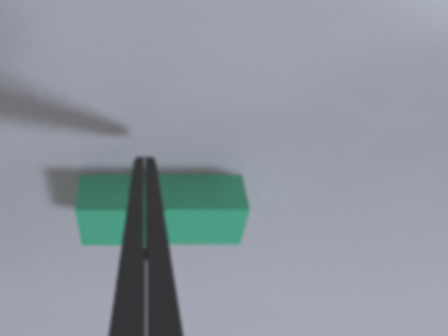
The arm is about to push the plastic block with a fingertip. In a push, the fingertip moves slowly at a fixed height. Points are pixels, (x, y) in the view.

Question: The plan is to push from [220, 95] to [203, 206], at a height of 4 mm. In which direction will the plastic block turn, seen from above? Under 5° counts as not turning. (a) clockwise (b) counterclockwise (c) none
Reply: a
